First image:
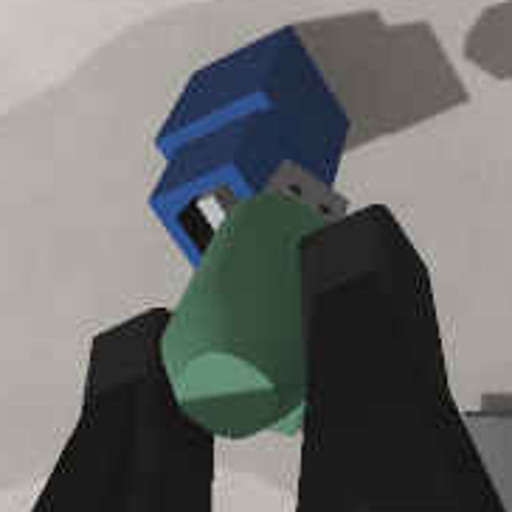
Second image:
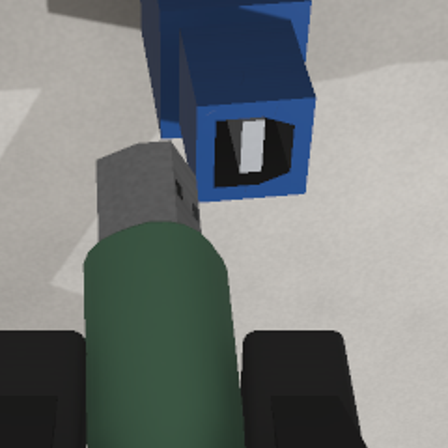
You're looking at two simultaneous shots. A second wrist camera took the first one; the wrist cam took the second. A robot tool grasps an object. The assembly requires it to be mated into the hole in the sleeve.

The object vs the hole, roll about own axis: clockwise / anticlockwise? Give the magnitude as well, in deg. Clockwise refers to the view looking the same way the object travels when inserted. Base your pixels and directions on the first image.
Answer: Anticlockwise, 26.7°

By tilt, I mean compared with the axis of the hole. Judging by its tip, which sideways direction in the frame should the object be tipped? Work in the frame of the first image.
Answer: Left

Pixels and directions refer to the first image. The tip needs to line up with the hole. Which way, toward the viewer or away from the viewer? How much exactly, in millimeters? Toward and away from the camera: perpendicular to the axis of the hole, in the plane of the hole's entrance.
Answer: Away, 7.5 mm

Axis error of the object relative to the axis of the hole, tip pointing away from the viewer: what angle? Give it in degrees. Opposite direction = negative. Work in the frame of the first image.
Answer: +6.5

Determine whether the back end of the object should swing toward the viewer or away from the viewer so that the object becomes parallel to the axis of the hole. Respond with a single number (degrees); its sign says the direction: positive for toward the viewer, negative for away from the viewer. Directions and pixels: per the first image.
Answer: -6.5
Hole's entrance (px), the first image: (218, 225)
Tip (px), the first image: (299, 203)
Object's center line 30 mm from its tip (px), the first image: (244, 347)
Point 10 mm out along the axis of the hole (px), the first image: (197, 275)
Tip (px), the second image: (149, 170)
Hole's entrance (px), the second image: (253, 152)
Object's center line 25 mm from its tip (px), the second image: (163, 386)
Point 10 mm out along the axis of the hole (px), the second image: (271, 221)
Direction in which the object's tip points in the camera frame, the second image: [-0.05, -0.82, 0.57]
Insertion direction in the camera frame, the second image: [-0.12, -0.75, 0.65]
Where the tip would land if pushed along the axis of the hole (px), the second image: (147, 156)
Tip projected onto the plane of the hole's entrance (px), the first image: (302, 193)
